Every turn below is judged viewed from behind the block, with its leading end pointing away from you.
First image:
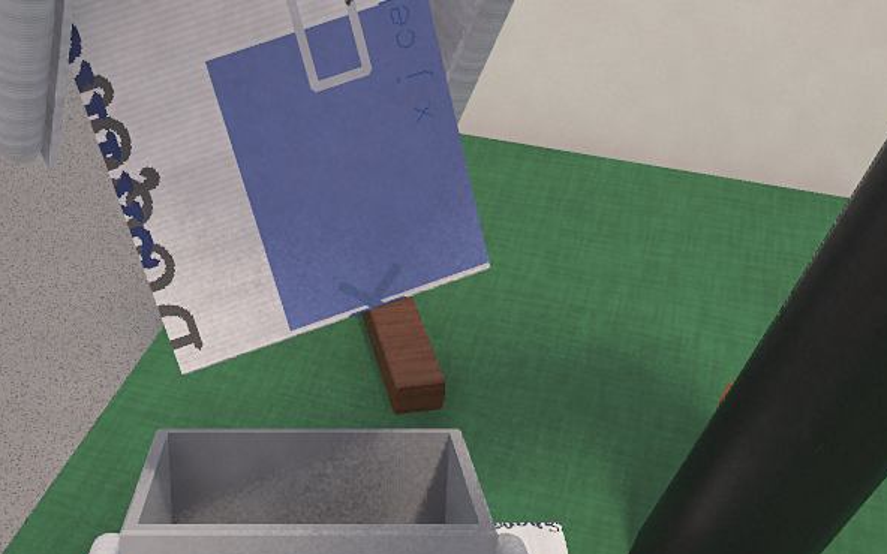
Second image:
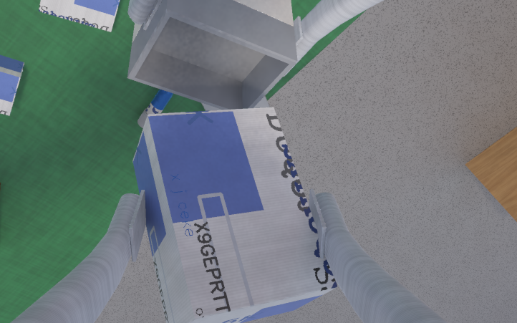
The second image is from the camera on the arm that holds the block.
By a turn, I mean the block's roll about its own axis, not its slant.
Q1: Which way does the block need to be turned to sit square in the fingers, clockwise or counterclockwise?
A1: counterclockwise

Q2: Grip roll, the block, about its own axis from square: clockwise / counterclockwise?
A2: clockwise
